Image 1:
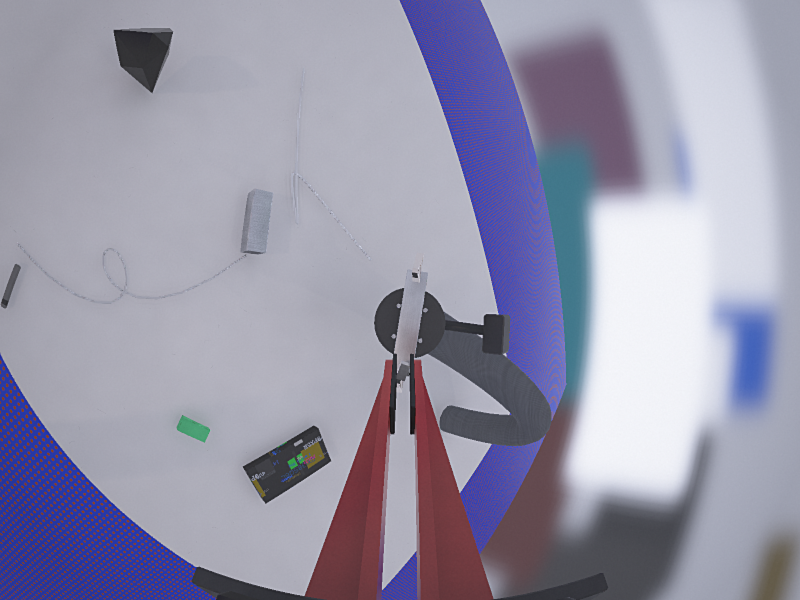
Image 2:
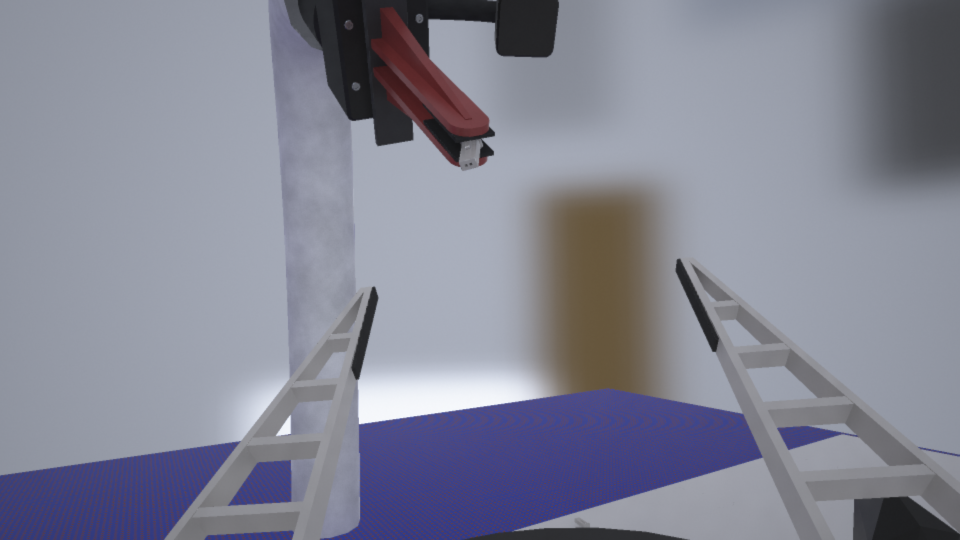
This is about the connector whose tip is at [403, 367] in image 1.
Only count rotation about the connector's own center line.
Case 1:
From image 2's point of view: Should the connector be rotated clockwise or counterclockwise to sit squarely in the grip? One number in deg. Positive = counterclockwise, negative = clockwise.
-20

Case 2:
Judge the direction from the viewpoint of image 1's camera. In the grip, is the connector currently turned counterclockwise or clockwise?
clockwise

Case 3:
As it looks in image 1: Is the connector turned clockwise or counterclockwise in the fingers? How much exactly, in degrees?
clockwise, 20 degrees

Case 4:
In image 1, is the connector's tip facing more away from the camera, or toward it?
away
